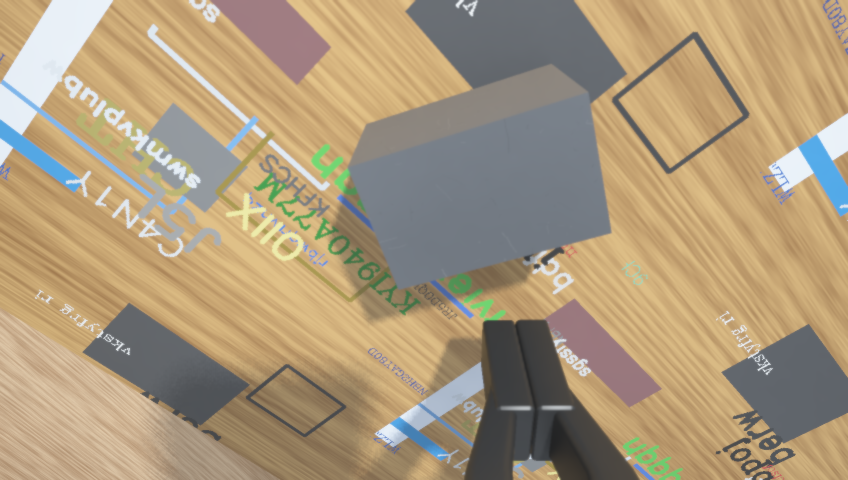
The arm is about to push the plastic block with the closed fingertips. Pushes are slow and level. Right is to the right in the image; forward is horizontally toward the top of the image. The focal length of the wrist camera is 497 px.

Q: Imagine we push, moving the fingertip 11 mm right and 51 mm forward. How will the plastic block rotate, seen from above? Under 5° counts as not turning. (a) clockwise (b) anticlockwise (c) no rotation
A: b

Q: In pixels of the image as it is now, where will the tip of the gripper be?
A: [576, 176]

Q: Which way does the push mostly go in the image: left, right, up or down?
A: up

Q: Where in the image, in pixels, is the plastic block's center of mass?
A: [477, 173]

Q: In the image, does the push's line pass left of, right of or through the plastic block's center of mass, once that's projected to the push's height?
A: Right of it

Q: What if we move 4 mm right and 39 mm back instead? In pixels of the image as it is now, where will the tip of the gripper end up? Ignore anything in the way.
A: [516, 438]

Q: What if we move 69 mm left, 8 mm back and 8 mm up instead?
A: [268, 382]
